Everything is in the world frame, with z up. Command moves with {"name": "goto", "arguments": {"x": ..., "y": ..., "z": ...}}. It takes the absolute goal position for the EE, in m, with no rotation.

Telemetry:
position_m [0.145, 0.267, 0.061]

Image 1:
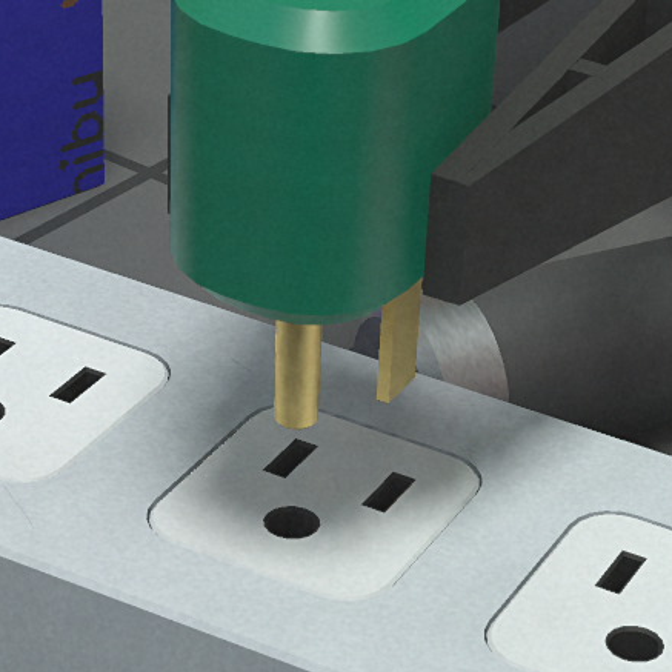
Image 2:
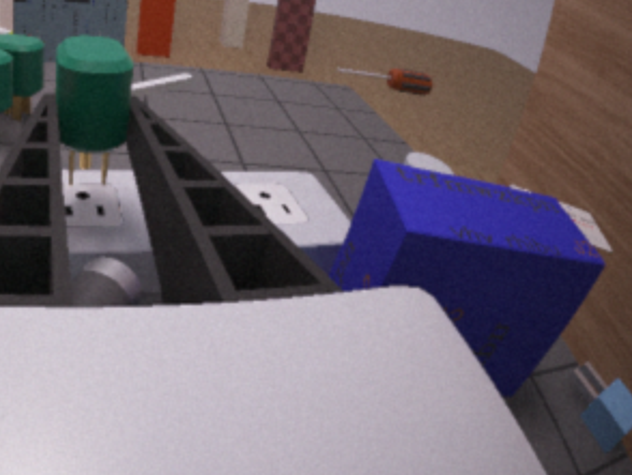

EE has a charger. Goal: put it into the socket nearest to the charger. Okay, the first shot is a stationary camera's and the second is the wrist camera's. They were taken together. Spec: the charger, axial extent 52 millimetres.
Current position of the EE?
[0.145, 0.267, 0.061]
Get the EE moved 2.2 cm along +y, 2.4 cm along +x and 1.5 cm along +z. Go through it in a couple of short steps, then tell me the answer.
Now at [0.145, 0.267, 0.061]
Move by [0.024, 0.022, 0.015]
x: 0.145 + 0.024 = 0.169
y: 0.267 + 0.022 = 0.289
z: 0.061 + 0.015 = 0.076
So: {"name": "goto", "arguments": {"x": 0.169, "y": 0.289, "z": 0.076}}
